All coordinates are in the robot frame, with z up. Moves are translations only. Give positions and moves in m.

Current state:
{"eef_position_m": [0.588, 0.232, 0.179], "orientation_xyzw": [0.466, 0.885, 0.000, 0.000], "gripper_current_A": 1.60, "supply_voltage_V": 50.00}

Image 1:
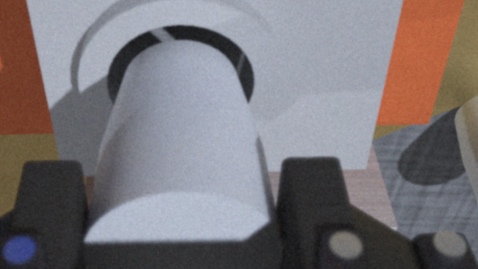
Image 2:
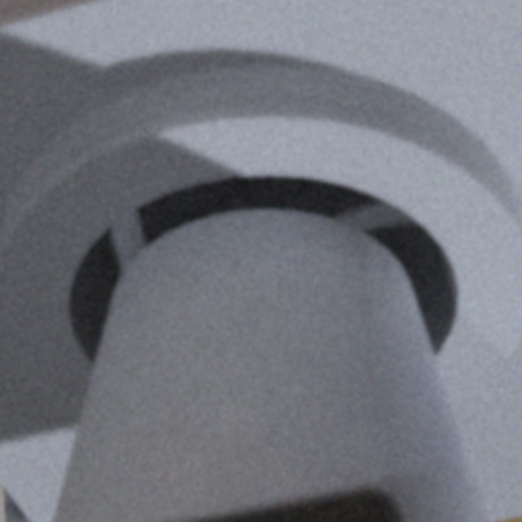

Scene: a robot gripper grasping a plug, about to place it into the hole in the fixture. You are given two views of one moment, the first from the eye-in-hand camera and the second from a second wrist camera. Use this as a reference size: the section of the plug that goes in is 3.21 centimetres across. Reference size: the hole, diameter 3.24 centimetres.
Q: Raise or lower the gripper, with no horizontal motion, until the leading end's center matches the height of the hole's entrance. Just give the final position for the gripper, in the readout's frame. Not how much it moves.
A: [0.588, 0.232, 0.179]
